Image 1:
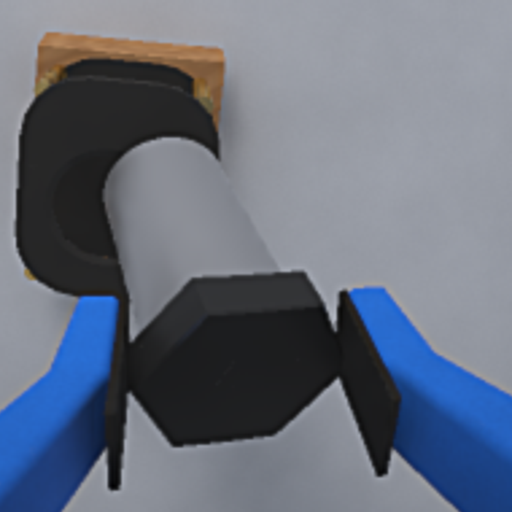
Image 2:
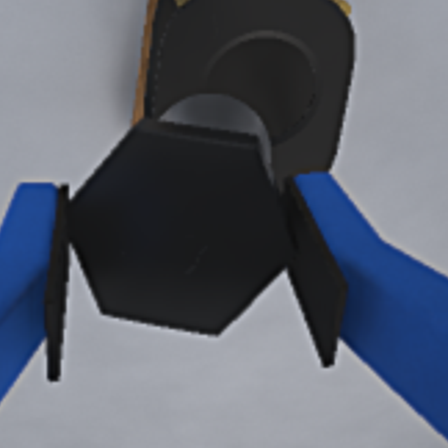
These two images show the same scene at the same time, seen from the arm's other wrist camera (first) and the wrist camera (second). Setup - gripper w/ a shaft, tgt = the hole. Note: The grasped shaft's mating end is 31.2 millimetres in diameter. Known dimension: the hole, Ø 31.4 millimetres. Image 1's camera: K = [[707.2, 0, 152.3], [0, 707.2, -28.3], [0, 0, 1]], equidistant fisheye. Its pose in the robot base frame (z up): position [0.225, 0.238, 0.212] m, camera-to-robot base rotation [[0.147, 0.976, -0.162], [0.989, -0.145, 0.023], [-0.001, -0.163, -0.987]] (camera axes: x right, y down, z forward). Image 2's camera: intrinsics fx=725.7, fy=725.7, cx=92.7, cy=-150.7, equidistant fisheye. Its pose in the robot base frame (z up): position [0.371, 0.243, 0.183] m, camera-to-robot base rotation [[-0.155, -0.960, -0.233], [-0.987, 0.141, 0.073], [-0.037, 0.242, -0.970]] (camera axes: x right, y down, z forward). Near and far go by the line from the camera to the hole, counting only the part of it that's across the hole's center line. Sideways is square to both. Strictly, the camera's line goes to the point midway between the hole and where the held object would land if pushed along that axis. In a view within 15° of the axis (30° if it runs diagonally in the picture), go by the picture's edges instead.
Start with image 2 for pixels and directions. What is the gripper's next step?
Tilt the shaft's tail end 6.5° right and 16.9° away from the camera, pivoting on its tip. Move the shaft 18.8 mm right and 3.7 mm toward the camera. Then guide it straight in.
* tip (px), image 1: x=164, y=190
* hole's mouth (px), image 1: x=107, y=209
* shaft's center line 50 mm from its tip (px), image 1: x=218, y=321
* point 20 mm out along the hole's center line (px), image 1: x=101, y=238
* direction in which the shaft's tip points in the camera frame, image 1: [-0.20, -0.26, 0.95]
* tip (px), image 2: x=209, y=151
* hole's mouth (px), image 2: x=261, y=91
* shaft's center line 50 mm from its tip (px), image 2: x=188, y=208
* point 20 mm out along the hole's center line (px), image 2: x=277, y=120
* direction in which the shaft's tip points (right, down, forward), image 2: [0.24, 0.18, 0.95]
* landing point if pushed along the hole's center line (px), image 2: x=203, y=129
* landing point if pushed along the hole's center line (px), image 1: x=164, y=173
